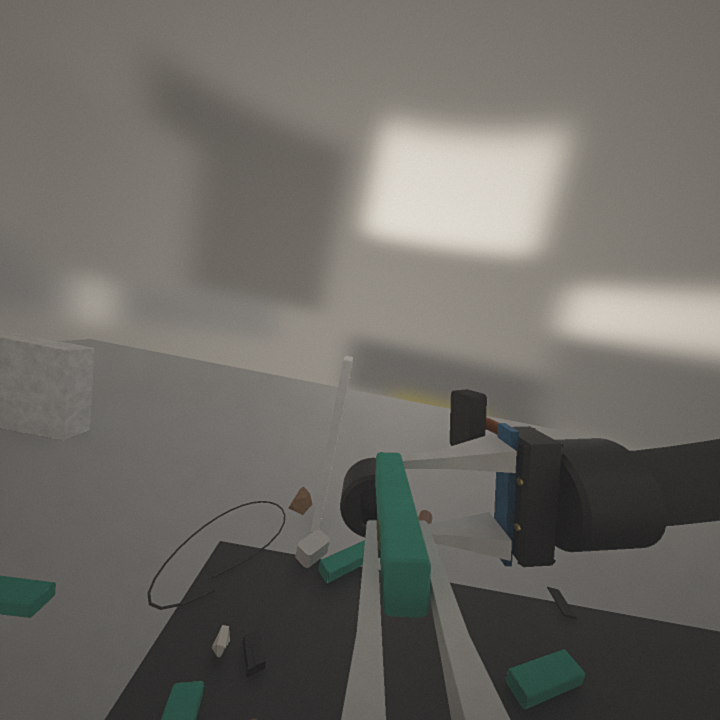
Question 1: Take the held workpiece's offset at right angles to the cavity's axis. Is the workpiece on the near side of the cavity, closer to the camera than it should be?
Yes
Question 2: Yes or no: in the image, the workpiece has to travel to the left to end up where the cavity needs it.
Yes
